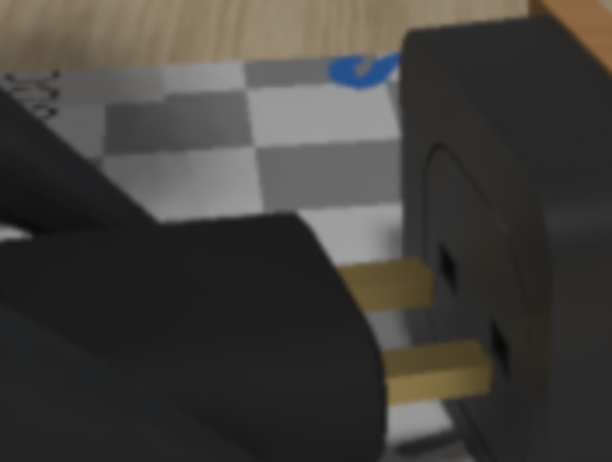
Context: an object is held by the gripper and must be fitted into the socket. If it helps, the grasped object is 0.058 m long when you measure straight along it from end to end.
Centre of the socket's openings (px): (472, 307)
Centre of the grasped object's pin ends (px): (455, 321)
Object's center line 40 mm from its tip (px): (147, 358)
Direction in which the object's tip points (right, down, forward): [0.93, -0.12, 0.34]
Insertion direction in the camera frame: [0.95, -0.16, 0.27]
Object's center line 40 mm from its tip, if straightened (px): (145, 369)
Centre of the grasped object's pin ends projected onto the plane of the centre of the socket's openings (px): (474, 318)
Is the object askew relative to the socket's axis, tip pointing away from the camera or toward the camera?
Away
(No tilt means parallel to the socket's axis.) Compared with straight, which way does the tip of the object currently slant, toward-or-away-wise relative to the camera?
Away from the camera
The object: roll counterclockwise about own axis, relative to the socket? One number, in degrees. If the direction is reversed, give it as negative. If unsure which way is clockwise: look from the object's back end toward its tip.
-2
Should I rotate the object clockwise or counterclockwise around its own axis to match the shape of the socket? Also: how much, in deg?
Counterclockwise, 2 deg
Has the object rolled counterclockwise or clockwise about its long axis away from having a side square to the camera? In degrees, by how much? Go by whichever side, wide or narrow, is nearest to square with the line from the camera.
Clockwise, 32 deg
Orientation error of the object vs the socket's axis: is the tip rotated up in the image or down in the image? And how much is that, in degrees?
Down, 2 deg
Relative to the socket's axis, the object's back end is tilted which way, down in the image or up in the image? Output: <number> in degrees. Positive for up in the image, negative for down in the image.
2
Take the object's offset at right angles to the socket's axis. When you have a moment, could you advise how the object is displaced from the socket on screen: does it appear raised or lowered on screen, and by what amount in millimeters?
Lowered, 1.4 mm
